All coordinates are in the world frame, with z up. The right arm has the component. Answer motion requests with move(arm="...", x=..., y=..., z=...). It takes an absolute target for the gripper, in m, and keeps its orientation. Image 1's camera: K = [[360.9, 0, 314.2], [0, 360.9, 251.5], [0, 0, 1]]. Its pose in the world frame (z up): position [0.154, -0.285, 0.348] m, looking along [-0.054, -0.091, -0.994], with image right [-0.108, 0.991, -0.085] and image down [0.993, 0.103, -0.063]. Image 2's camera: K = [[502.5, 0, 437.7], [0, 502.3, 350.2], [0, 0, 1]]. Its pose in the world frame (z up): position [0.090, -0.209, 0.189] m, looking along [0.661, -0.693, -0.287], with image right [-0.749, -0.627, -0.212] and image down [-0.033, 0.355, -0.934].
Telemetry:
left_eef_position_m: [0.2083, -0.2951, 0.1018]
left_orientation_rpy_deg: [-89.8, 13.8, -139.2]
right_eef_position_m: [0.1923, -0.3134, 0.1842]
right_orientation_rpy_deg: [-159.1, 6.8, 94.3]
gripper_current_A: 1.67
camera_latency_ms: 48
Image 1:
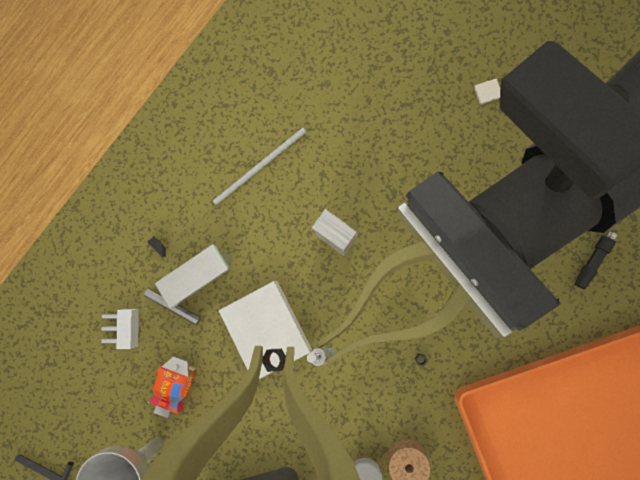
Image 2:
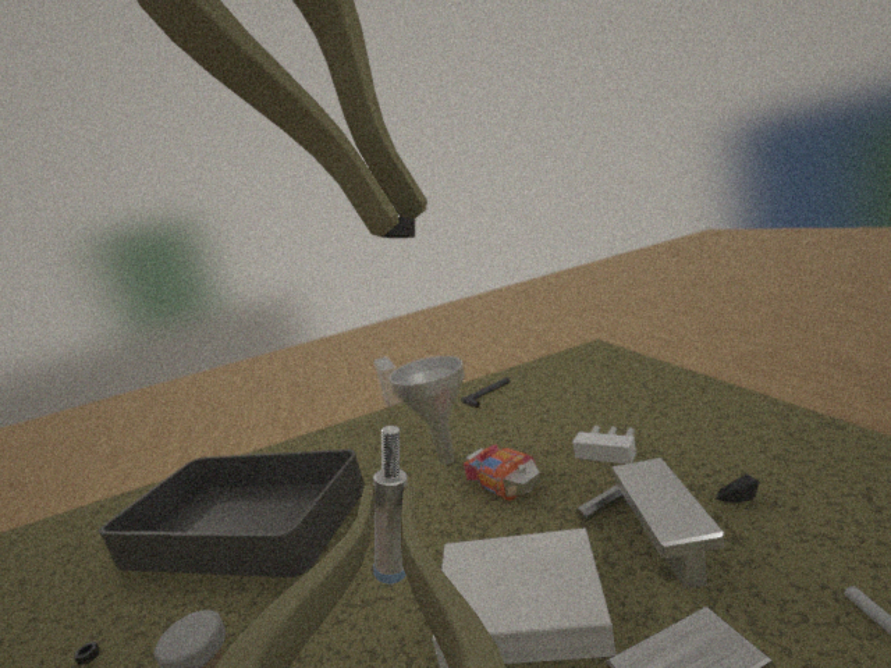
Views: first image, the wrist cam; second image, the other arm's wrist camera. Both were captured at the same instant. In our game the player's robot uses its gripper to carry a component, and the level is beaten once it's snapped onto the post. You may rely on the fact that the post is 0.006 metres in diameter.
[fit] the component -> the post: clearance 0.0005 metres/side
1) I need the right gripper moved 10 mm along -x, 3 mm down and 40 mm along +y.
move(arm="right", x=0.1823, y=-0.2734, z=0.1812)
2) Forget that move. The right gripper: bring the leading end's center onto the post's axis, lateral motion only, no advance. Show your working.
Now at [0.1923, -0.3134, 0.1842]
Move by [0.0007, 0.0016, 0.0004]
x: 0.1923 + 0.0007 = 0.1930
y: -0.3134 + 0.0016 = -0.3118
z: 0.1842 + 0.0004 = 0.1846
So: move(arm="right", x=0.1930, y=-0.3118, z=0.1846)
